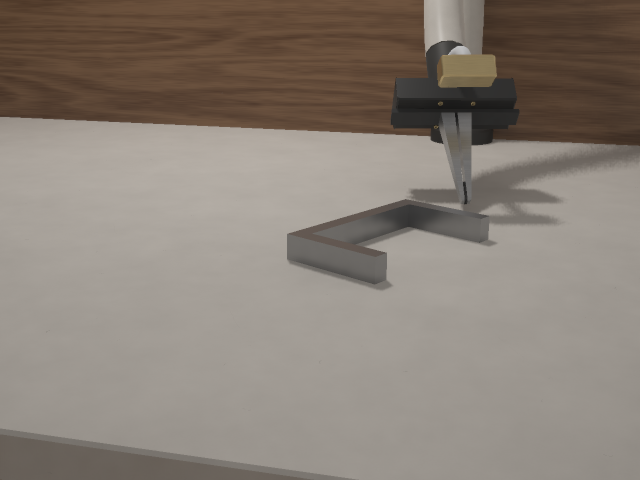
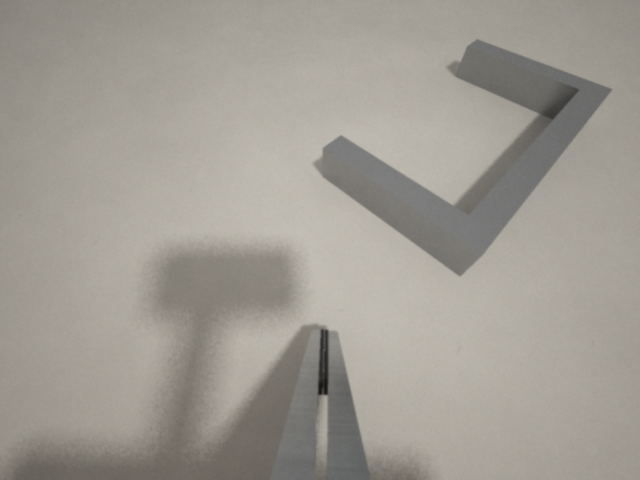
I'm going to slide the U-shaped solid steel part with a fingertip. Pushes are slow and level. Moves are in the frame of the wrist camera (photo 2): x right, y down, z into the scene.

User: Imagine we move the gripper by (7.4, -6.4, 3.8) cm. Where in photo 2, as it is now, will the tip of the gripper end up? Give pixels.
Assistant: (465, 187)

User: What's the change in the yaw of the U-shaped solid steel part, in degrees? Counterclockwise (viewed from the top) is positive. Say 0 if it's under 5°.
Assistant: 0

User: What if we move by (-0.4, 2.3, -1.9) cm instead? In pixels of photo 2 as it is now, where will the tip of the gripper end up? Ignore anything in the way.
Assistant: (314, 428)
